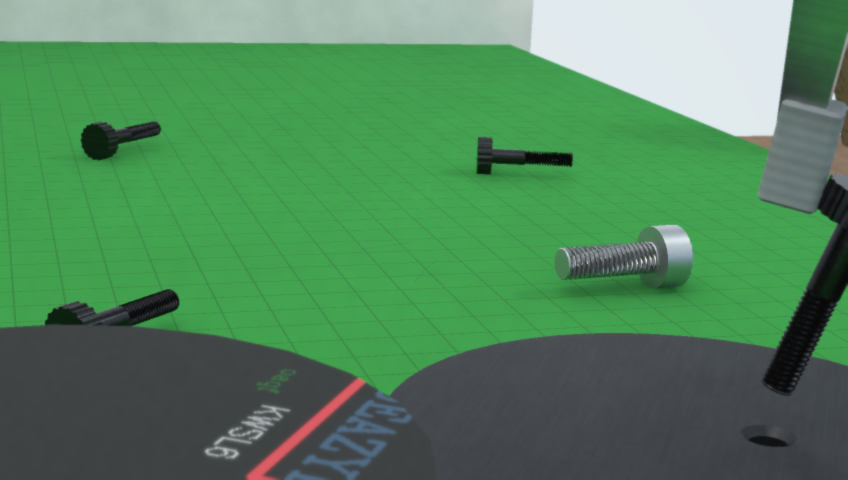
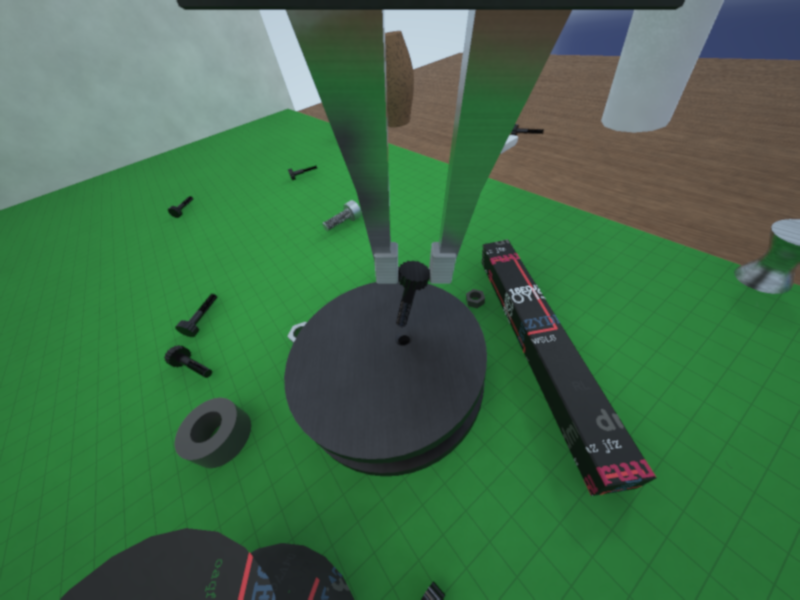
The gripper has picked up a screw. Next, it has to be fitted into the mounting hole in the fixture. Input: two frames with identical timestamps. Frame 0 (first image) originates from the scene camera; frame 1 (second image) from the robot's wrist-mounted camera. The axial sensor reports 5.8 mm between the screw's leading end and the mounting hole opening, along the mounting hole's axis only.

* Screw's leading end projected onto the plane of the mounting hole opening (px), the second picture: (403, 331)
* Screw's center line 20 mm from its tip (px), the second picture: (409, 291)
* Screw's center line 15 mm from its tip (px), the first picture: (822, 295)
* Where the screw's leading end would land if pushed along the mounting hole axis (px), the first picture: (772, 425)
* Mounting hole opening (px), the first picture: (769, 435)
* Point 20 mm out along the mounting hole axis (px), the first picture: (784, 299)
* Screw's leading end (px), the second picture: (401, 323)
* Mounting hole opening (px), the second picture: (403, 338)
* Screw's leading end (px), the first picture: (776, 387)
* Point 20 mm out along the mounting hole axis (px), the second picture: (396, 309)

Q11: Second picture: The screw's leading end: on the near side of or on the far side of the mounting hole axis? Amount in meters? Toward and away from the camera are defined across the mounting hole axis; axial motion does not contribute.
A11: 0.004 m to the far side

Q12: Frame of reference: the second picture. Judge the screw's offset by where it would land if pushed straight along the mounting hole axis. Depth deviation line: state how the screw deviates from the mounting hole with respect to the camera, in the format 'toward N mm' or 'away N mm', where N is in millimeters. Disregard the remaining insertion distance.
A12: away 4 mm
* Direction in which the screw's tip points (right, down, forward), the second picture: [-0.16, 0.69, 0.71]

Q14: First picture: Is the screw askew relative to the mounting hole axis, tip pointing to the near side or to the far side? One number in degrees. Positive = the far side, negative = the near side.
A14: +1
